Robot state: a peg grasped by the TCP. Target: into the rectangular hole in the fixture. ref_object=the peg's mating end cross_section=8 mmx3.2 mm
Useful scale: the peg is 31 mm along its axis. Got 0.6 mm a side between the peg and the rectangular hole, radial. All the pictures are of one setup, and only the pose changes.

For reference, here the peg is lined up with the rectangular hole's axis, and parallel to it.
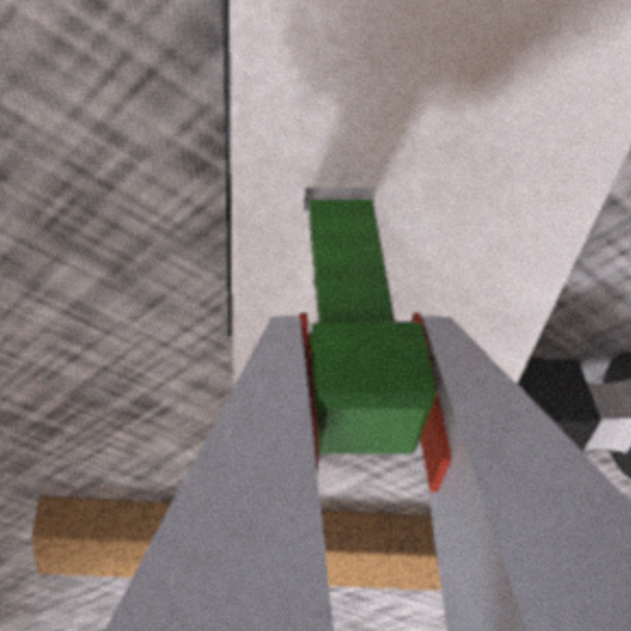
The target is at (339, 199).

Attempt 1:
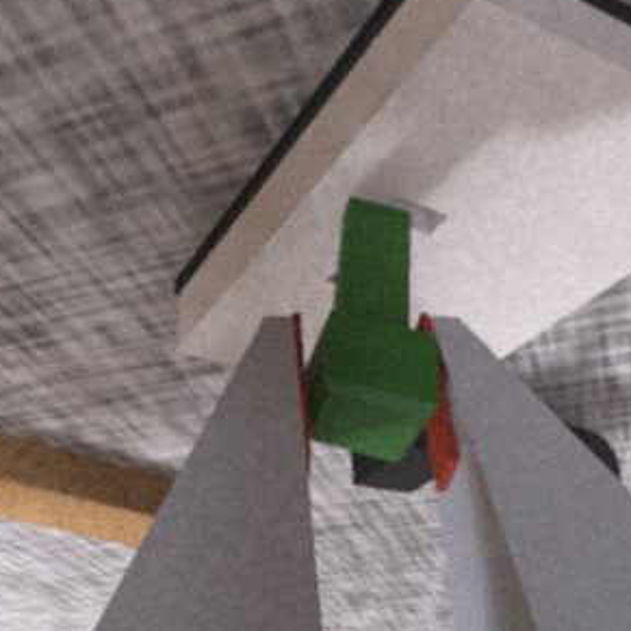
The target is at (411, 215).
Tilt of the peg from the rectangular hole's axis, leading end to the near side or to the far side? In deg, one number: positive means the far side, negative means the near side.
7
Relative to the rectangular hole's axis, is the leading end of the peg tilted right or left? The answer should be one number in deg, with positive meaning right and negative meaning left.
7
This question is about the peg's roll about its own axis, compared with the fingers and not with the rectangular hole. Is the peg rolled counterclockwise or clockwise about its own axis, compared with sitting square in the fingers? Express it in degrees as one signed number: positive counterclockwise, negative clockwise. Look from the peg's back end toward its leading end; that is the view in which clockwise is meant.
-10
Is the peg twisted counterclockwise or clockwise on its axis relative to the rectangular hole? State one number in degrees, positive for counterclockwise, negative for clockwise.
16
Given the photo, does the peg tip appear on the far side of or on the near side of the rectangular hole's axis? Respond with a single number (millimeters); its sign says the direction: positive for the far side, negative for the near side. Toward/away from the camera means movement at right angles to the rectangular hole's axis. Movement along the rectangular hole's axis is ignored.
-2.9
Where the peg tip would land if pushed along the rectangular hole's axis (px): (375, 205)
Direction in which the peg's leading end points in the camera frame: [0.18, -0.67, 0.72]

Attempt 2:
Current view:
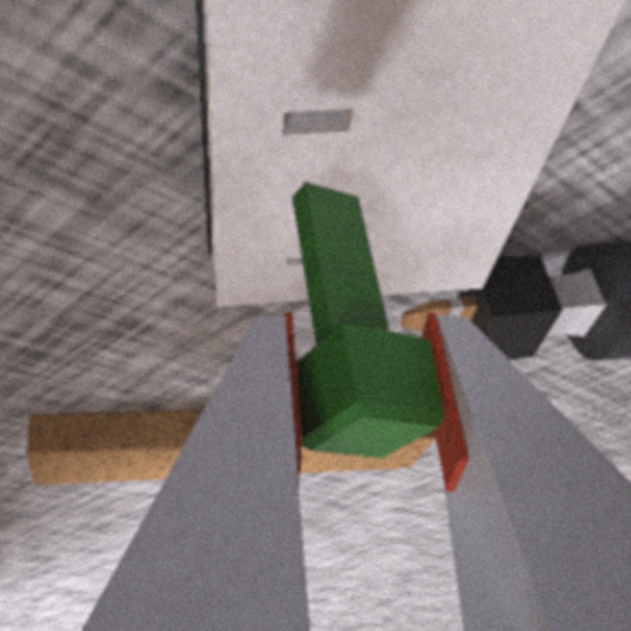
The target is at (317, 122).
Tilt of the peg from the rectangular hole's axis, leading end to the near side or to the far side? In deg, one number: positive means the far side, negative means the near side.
0
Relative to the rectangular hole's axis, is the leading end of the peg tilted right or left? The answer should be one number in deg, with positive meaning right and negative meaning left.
0
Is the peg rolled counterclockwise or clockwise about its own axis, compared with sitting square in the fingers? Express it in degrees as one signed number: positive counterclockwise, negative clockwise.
-28
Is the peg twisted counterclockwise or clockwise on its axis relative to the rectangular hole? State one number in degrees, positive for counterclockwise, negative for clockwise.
-27
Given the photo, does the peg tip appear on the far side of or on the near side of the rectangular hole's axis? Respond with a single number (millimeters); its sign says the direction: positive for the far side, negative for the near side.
2.4
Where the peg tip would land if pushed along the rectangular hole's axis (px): (313, 135)
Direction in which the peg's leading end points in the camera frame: [-0.08, -0.78, 0.62]

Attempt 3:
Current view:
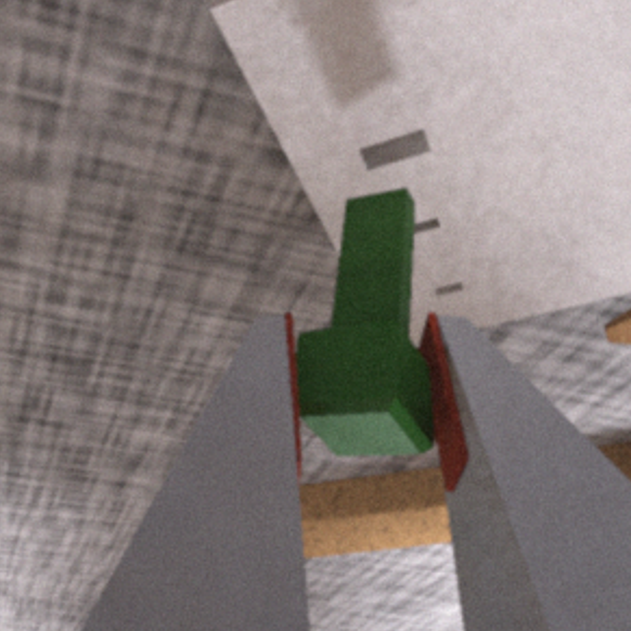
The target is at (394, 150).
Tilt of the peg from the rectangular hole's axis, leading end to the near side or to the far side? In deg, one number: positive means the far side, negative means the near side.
-2
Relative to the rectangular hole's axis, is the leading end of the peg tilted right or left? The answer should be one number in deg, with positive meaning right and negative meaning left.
12
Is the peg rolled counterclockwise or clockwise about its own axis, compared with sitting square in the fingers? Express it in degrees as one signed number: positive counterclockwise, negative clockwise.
29
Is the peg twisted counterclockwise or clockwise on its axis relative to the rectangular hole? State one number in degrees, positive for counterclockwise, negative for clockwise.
5
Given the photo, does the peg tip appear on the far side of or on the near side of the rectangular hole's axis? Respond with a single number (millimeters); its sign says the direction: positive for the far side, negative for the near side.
-2.0
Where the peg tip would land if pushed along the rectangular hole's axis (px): (370, 144)
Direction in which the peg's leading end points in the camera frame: [0.19, -0.75, 0.64]

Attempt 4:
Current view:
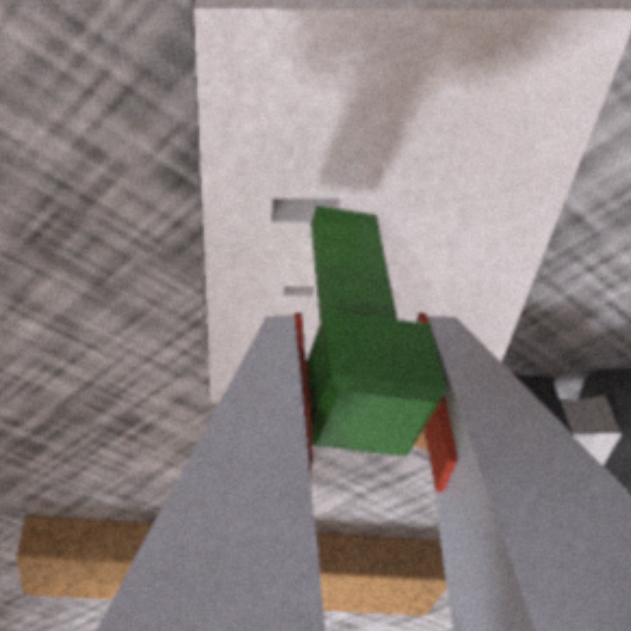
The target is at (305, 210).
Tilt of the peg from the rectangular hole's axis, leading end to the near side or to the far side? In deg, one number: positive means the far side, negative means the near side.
4
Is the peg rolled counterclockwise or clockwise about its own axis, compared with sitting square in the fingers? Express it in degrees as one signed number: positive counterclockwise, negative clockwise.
-10
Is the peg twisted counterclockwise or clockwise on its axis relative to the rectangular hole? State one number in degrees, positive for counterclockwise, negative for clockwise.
-10
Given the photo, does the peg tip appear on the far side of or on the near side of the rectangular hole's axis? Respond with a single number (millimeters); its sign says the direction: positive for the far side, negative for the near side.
-1.3
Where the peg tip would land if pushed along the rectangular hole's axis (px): (340, 199)
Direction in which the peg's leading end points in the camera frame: [0.02, -0.62, 0.79]

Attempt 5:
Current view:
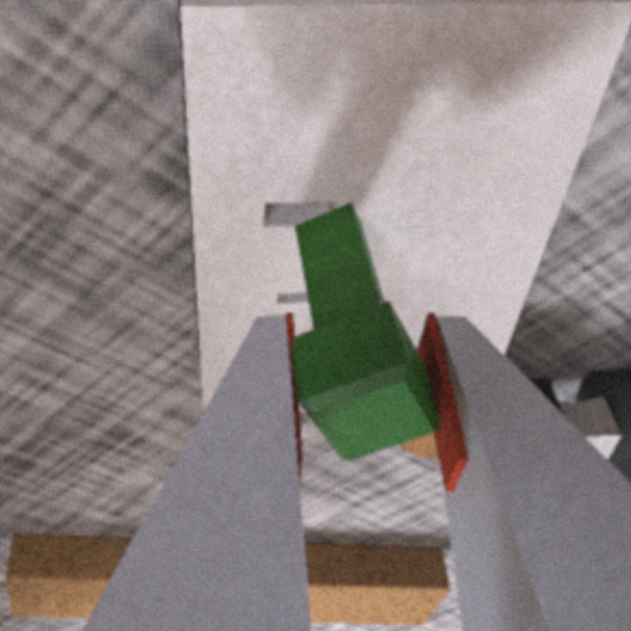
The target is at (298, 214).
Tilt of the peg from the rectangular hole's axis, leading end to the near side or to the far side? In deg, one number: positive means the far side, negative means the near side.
4
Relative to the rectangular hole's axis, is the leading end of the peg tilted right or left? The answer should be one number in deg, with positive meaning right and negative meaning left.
-3
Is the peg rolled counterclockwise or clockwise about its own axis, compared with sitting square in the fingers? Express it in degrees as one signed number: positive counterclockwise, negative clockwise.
27
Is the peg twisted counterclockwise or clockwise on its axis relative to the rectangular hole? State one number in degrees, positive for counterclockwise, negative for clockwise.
27
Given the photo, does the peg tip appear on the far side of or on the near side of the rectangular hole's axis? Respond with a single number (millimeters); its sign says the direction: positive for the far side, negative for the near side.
0.7
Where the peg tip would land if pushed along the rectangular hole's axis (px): (326, 215)
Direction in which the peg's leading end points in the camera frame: [-0.06, -0.59, 0.80]

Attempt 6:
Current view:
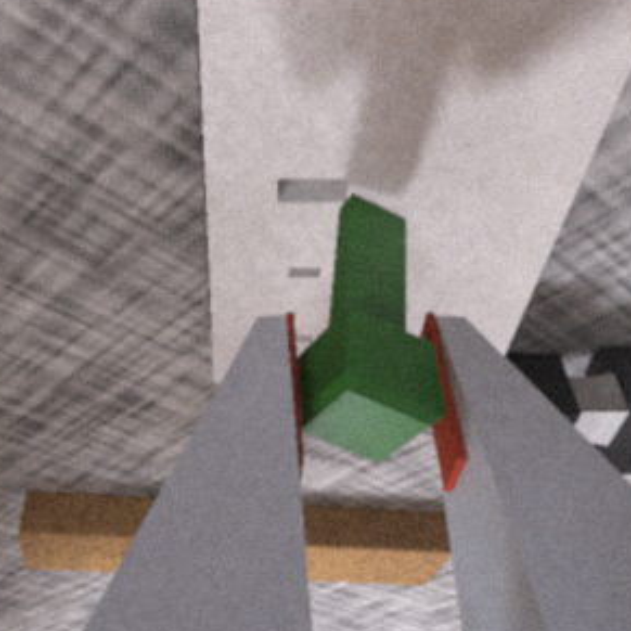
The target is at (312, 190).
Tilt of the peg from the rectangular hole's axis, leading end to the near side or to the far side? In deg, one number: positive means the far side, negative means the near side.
4
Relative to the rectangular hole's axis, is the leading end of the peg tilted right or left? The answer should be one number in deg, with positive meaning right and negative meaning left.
9
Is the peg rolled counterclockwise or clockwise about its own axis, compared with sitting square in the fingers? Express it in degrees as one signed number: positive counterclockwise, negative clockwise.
-26
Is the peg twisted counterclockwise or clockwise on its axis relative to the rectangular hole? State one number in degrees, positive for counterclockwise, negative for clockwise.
-26
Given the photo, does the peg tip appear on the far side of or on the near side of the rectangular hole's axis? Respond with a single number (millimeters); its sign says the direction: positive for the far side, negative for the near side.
2.6
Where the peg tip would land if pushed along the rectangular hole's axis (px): (369, 196)
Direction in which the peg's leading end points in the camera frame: [0.16, -0.66, 0.73]

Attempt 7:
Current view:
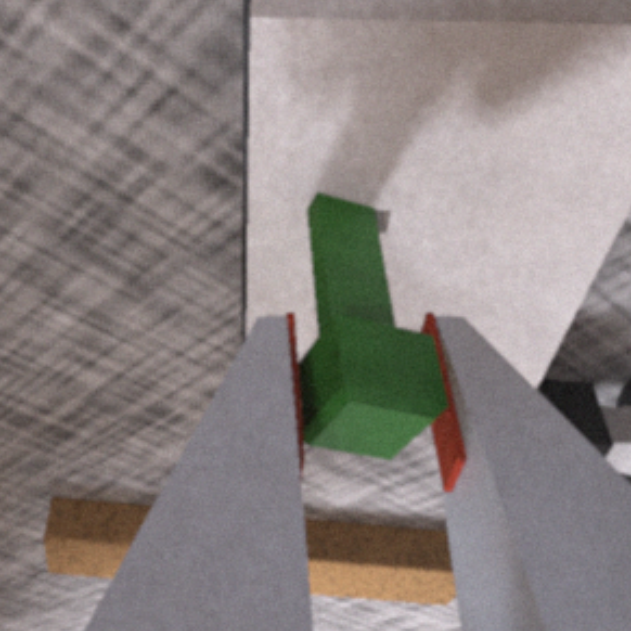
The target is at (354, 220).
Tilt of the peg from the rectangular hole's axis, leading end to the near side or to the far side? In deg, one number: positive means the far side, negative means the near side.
0
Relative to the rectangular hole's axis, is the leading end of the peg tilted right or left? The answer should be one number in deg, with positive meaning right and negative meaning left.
-2
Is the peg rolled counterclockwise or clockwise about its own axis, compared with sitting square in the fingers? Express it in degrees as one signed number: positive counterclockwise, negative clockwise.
-20
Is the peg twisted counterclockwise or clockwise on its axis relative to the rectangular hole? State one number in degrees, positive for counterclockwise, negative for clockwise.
-20
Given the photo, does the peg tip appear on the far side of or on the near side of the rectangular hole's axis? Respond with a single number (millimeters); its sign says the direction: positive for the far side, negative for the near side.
-3.1
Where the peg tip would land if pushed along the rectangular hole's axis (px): (340, 205)
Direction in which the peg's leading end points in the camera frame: [0.00, -0.70, 0.72]
